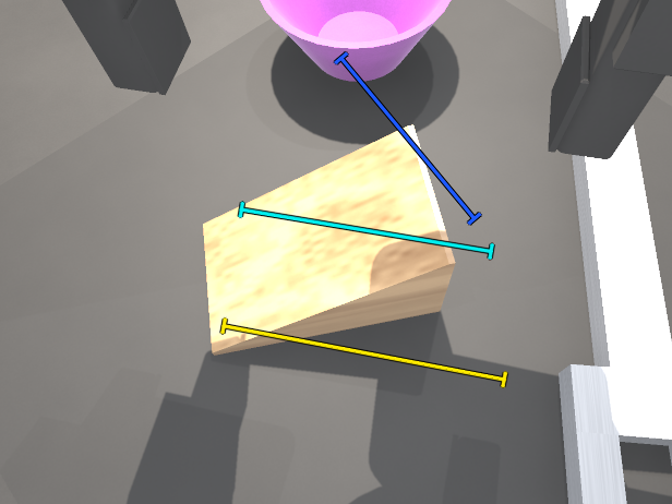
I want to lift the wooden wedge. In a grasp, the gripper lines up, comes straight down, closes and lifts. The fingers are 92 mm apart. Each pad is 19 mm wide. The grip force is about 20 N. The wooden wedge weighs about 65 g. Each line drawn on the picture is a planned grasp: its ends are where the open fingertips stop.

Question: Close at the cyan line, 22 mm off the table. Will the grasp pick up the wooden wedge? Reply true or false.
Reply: false
